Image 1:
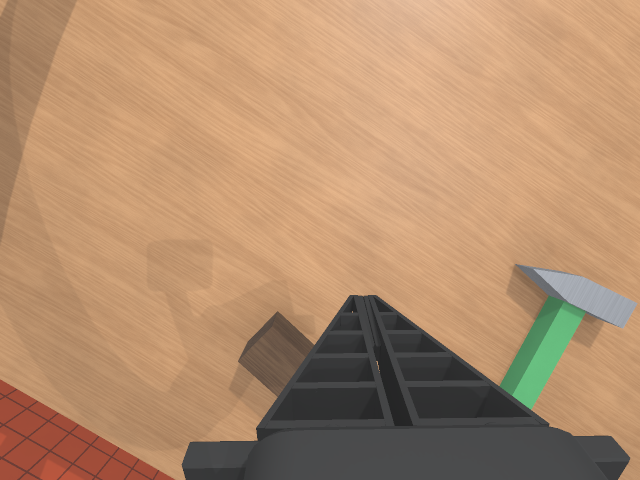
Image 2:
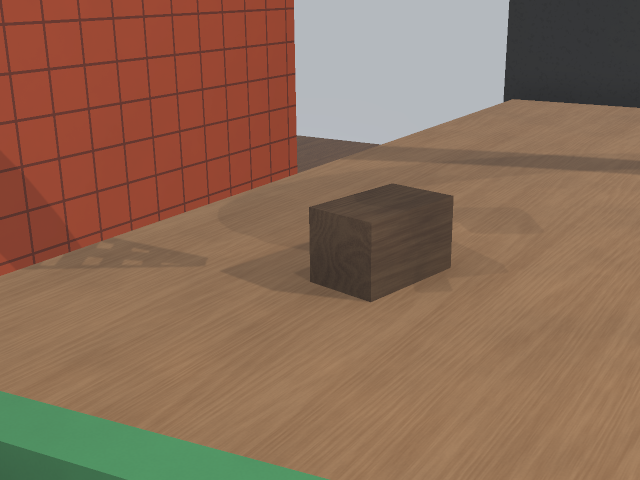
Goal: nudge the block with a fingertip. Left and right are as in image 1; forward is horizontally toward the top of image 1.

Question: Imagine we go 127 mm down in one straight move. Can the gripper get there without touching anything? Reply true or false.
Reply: true
